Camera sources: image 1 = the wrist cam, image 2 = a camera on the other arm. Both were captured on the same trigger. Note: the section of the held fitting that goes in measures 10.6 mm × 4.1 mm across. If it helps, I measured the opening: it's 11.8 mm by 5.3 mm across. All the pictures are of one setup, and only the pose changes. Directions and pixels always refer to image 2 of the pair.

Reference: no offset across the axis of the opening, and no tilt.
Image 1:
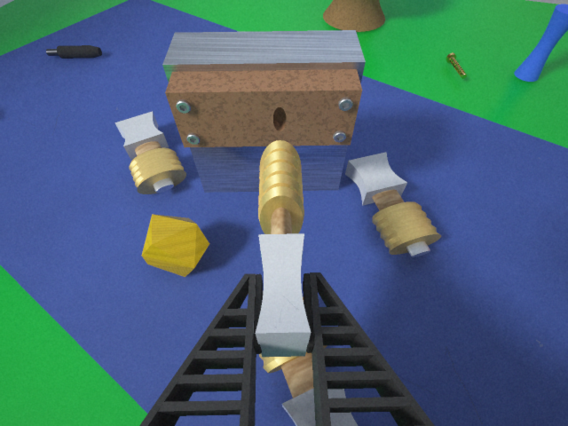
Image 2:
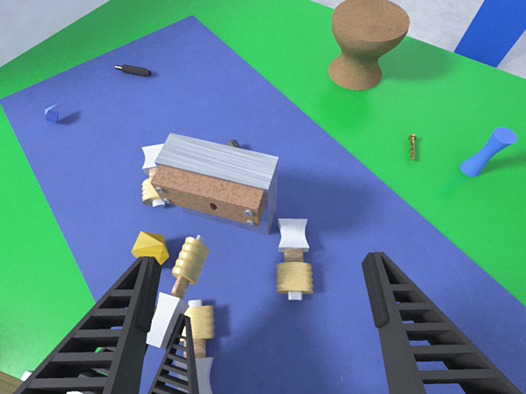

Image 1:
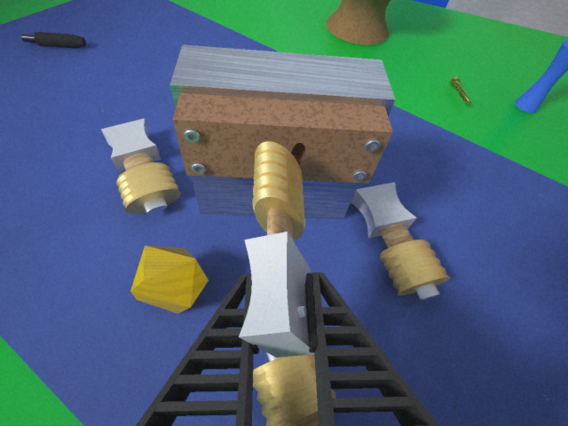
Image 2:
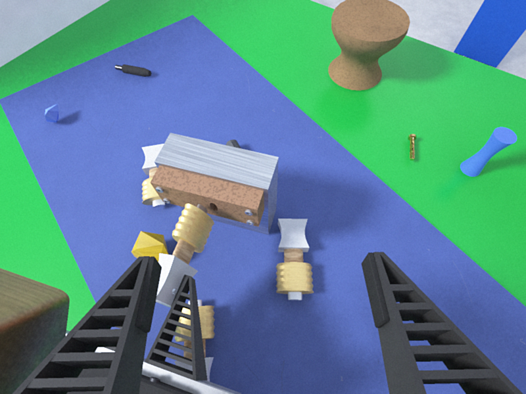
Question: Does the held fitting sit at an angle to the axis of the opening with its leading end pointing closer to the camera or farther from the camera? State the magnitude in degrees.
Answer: Farther, 1°
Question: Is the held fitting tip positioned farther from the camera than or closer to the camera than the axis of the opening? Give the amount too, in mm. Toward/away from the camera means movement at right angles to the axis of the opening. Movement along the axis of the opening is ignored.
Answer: Farther, 2.9 mm

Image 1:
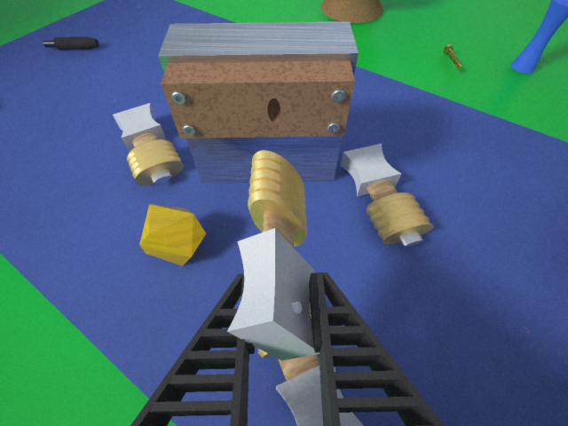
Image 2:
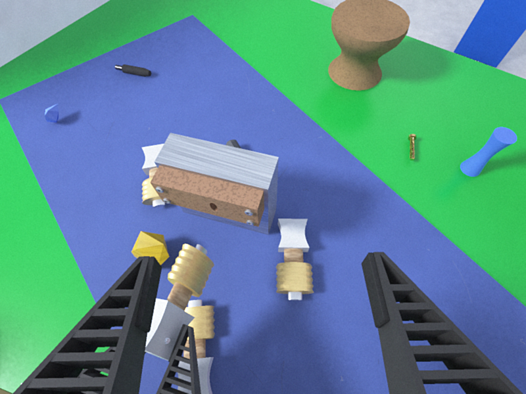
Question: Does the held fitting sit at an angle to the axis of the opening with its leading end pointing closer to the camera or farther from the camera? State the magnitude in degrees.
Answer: Farther, 6°
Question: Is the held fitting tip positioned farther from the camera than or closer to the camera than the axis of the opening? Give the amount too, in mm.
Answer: Farther, 4.1 mm
